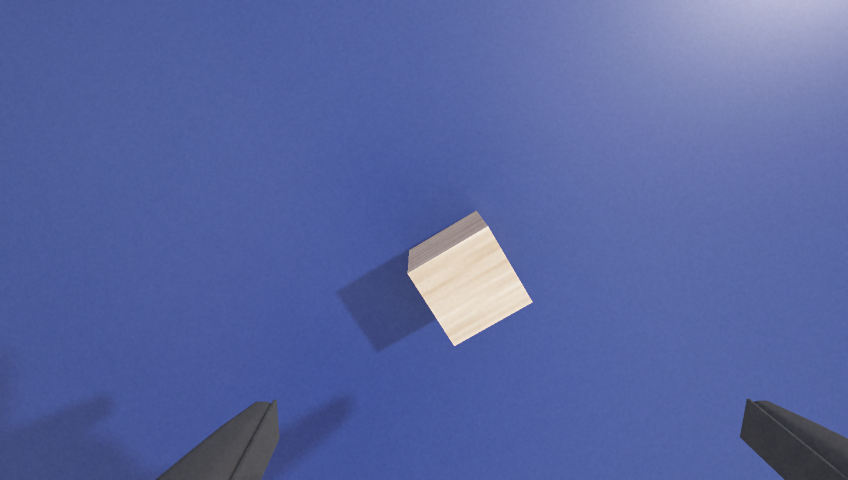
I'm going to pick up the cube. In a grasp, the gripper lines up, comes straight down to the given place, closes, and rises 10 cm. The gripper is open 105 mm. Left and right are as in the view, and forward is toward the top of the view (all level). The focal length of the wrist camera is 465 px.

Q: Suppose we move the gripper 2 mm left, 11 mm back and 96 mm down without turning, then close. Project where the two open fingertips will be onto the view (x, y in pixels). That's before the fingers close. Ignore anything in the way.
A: [339, 307] and [583, 308]

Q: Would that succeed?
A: No
